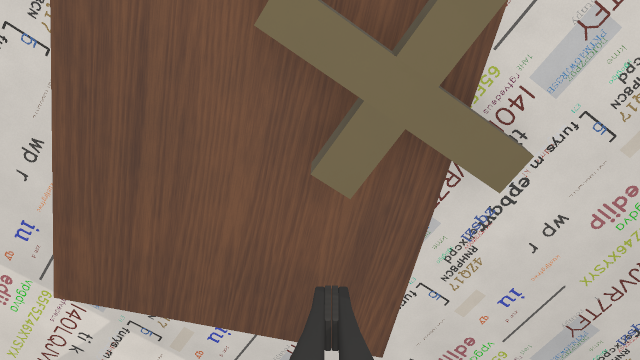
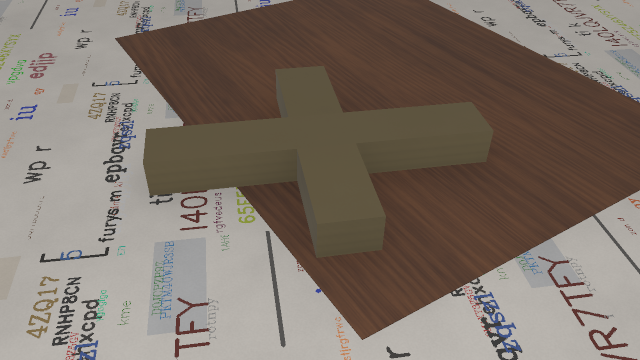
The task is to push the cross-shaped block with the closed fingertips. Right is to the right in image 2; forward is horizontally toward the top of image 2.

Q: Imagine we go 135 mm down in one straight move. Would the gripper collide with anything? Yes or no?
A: No
